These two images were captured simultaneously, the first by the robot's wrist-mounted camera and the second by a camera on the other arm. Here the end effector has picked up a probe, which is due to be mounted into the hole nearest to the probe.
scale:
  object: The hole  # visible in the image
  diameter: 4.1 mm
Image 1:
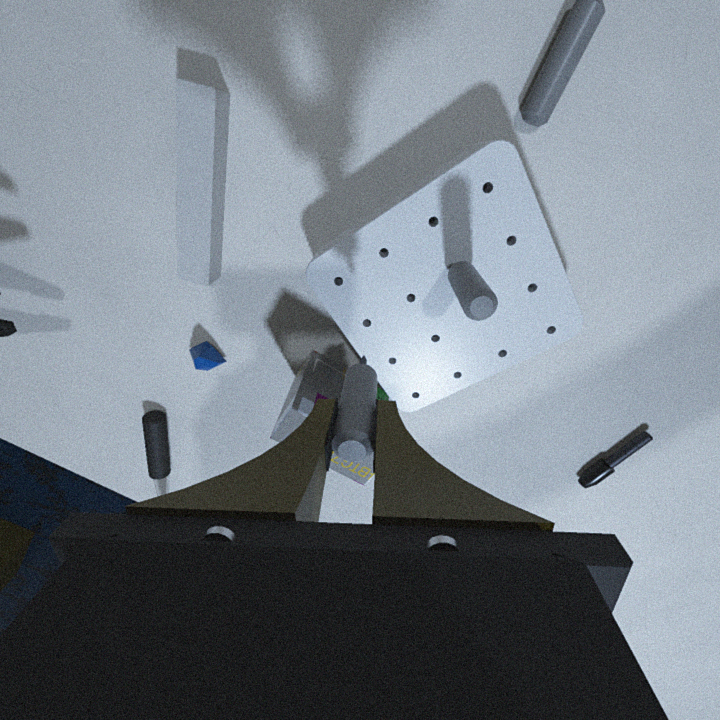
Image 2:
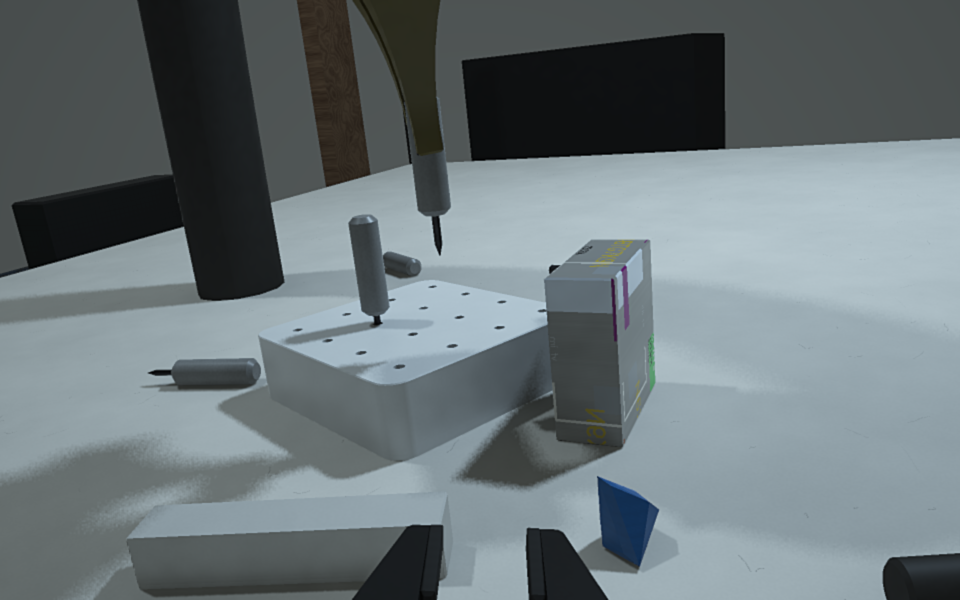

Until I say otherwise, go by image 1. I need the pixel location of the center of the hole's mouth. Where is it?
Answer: [366, 323]
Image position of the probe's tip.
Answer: [364, 355]
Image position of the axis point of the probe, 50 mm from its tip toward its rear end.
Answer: [353, 441]
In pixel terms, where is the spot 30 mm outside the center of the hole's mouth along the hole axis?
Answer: [363, 352]
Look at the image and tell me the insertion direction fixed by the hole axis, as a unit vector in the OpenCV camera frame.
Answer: [0.05, -0.48, 0.87]
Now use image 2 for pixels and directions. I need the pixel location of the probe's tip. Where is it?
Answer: [439, 255]
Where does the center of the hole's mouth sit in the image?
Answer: [452, 346]
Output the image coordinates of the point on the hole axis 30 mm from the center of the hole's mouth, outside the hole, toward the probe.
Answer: [442, 264]
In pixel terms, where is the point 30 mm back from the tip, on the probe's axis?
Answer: [429, 168]
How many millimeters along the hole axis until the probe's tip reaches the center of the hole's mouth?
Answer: 33 mm
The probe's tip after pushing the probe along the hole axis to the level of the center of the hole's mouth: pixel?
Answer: [450, 345]
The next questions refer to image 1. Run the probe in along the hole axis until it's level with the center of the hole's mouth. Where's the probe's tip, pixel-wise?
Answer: [367, 322]
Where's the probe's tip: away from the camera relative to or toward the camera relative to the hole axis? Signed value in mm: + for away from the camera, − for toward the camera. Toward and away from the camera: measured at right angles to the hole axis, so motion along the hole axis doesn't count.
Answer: -1
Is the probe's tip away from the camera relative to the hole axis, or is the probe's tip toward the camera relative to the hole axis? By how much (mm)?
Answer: Toward, 1 mm
